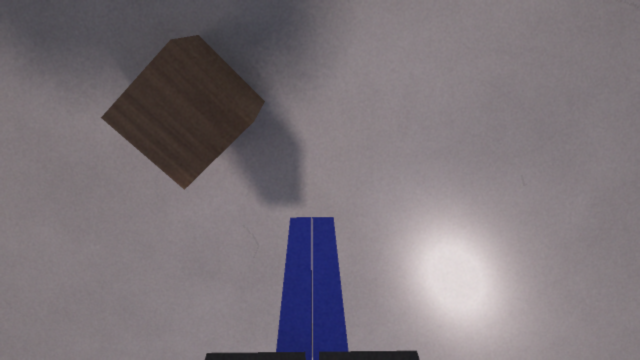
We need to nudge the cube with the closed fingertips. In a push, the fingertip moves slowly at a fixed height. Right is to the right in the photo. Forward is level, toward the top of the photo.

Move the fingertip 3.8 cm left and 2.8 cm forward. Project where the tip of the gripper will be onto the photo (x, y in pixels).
[175, 163]

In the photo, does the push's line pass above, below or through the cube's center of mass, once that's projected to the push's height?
Below it

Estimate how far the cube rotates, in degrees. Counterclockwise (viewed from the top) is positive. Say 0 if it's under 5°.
-41

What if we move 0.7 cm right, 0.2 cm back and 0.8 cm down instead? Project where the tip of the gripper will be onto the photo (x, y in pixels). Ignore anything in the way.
[332, 242]
